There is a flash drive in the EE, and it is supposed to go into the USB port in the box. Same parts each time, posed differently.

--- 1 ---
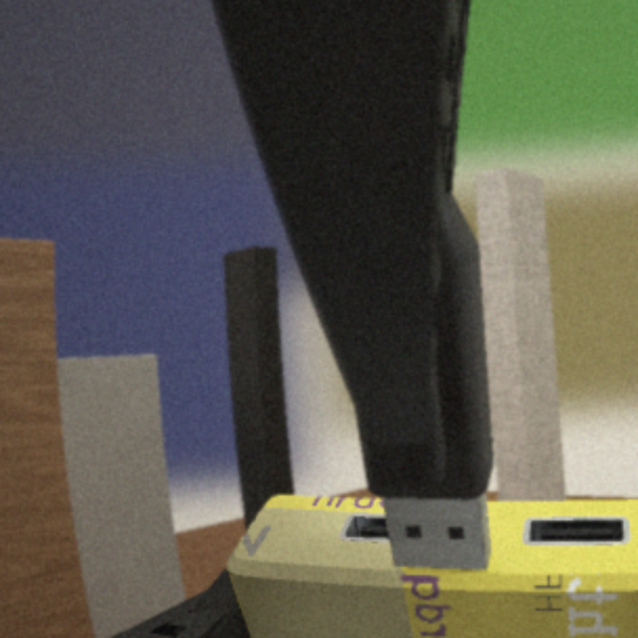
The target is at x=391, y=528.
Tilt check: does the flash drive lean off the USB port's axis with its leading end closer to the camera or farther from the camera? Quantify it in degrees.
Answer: closer, 0.8°
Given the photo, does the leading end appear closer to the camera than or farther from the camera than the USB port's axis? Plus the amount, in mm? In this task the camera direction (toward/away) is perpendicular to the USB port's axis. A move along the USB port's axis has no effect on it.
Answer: closer, 8.8 mm
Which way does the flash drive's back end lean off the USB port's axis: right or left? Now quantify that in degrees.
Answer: right, 0.2°
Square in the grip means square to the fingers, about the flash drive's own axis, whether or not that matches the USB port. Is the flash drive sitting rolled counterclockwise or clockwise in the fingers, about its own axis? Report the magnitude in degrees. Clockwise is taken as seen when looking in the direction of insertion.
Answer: clockwise, 8.2°
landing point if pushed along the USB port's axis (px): x=443, y=560

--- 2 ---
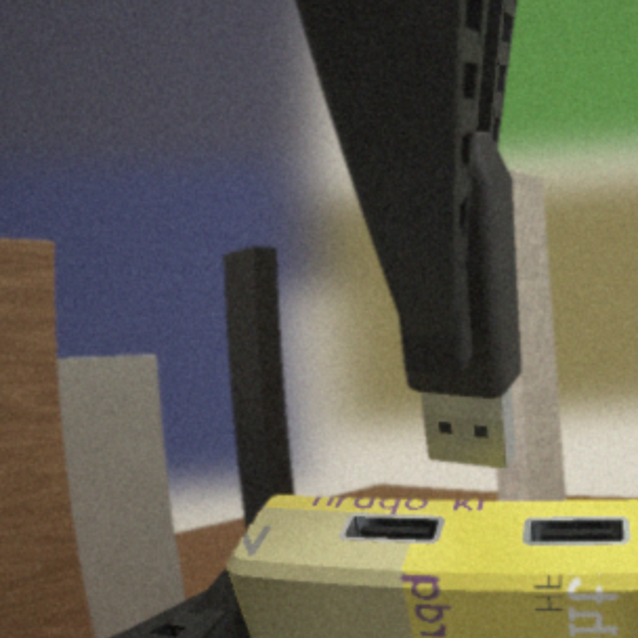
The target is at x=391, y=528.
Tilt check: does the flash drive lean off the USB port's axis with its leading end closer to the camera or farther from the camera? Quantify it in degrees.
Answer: 0.0°
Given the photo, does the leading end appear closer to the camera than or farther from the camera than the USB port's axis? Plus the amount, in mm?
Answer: farther, 7.6 mm
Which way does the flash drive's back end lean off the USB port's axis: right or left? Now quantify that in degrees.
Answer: 0.0°
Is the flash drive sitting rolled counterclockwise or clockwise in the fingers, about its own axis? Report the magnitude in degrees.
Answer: clockwise, 12.5°
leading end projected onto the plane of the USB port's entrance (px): x=475, y=489

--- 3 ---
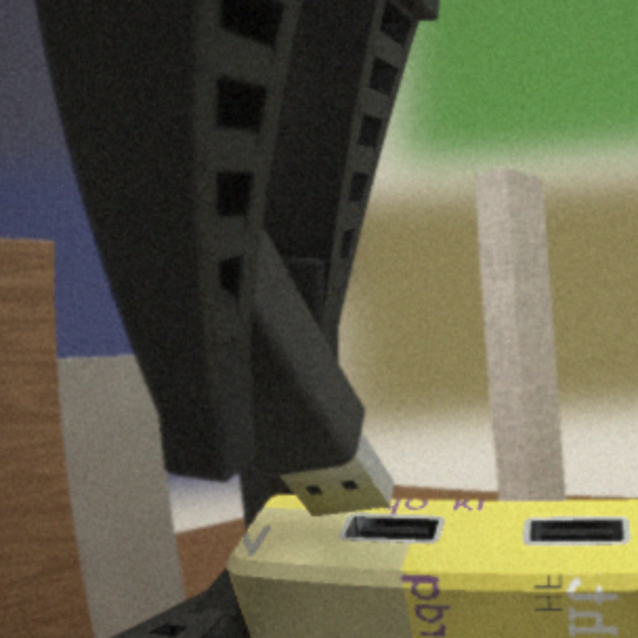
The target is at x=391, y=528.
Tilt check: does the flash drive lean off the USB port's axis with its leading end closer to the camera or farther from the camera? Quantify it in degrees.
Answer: farther, 15.9°
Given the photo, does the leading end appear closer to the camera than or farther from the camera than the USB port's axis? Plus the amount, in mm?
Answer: farther, 1.6 mm
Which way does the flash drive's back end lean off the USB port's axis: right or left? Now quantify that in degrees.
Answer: left, 17.9°
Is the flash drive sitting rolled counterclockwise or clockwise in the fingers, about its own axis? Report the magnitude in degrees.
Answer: clockwise, 4.1°
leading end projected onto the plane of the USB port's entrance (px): x=358, y=527

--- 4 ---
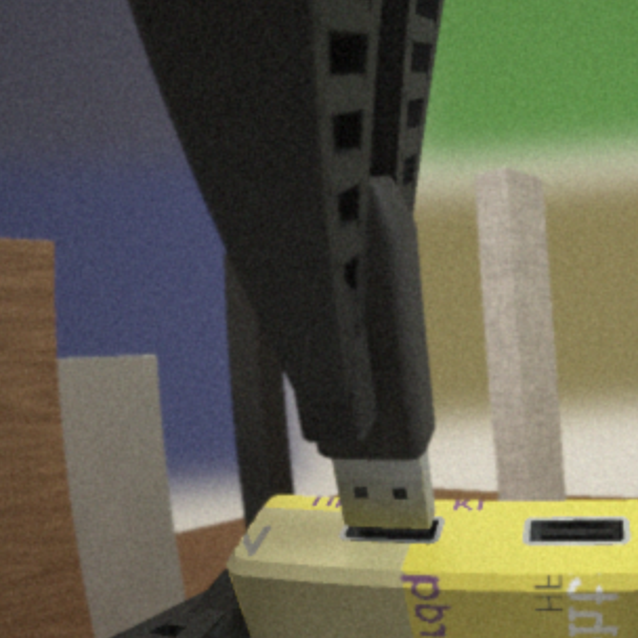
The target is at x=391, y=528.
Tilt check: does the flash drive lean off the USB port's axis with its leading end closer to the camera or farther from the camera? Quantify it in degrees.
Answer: 0.0°
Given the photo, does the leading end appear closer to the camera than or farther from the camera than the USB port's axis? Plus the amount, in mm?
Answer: 0.0 mm
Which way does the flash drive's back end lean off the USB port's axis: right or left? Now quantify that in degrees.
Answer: 0.0°
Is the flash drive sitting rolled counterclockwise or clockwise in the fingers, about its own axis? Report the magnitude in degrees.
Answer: 0.0°
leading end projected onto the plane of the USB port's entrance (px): x=391, y=528

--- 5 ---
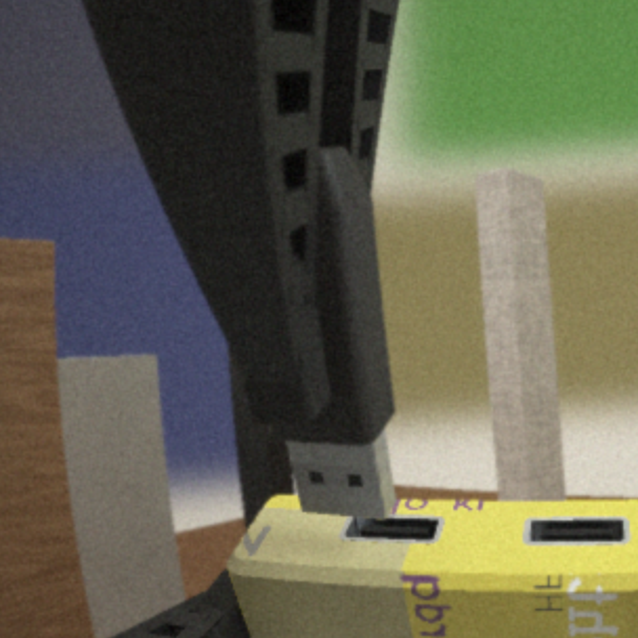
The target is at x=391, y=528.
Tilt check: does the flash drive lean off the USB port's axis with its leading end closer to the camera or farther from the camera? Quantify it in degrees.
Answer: 0.0°
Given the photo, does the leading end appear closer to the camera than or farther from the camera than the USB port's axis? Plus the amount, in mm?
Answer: closer, 2.0 mm
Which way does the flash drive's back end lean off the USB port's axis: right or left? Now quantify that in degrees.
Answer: 0.0°
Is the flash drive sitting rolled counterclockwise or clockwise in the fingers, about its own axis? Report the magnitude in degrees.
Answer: clockwise, 5.8°
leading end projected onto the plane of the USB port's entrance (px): x=356, y=542

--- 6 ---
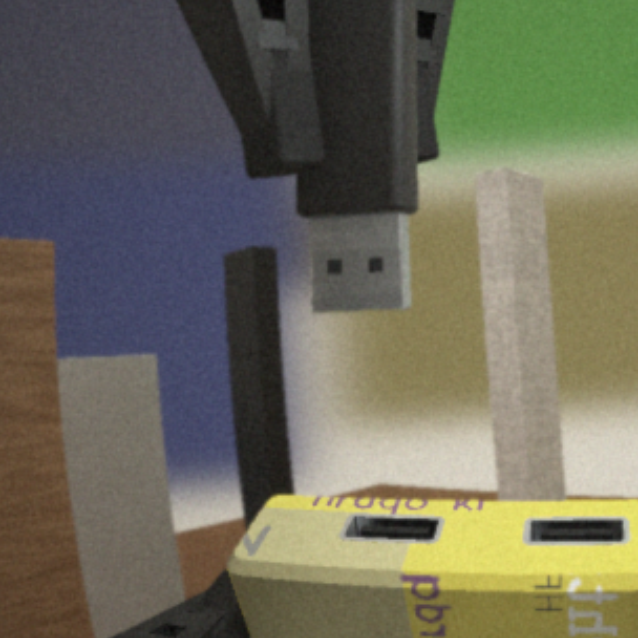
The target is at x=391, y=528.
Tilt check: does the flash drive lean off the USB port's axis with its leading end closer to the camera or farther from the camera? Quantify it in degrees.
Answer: closer, 13.7°
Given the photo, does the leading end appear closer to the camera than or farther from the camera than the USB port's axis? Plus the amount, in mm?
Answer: farther, 4.5 mm
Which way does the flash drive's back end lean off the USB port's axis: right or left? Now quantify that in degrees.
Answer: right, 4.0°
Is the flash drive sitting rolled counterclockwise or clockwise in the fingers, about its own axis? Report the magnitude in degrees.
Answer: counterclockwise, 30.6°
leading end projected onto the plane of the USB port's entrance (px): x=390, y=510

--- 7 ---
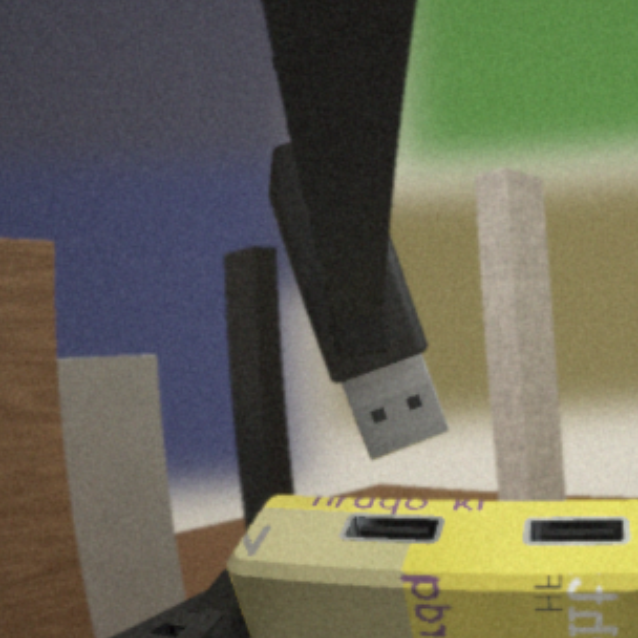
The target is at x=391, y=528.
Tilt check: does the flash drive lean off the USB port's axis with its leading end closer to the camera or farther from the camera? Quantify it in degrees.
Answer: closer, 15.6°
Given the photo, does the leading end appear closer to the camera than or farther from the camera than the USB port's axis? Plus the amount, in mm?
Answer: farther, 9.0 mm
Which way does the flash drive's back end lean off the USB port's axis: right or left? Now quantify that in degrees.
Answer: left, 12.9°
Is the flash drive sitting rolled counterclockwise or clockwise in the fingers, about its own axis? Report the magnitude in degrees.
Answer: counterclockwise, 1.7°
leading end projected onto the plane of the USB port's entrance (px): x=415, y=490
